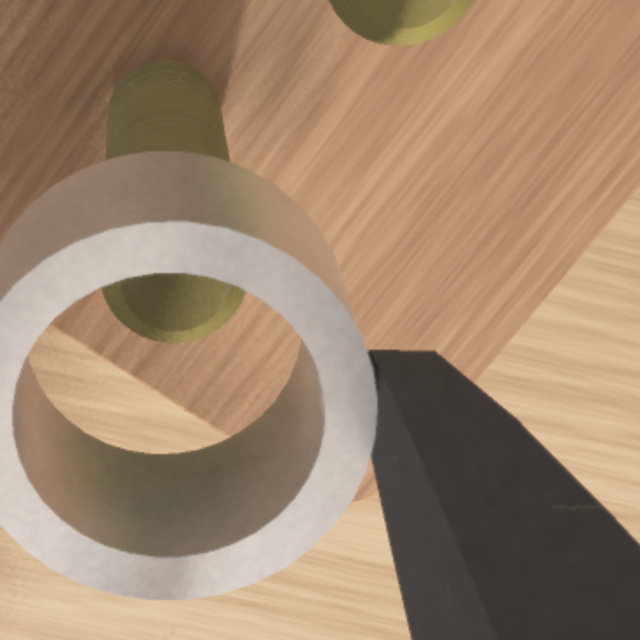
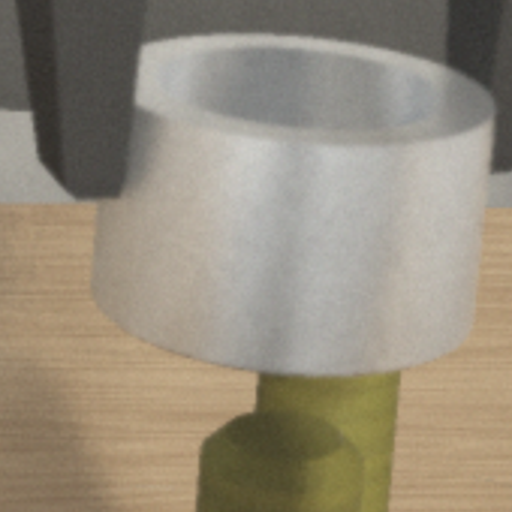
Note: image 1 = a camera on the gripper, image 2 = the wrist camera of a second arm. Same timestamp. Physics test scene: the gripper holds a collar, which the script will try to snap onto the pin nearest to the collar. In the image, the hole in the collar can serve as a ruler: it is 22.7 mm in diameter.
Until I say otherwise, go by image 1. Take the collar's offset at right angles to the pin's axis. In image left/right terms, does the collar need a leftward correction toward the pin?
No
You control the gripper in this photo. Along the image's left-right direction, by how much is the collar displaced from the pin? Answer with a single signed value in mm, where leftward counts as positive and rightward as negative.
+1.2 mm
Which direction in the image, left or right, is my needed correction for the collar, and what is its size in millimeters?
Right, 1.2 mm
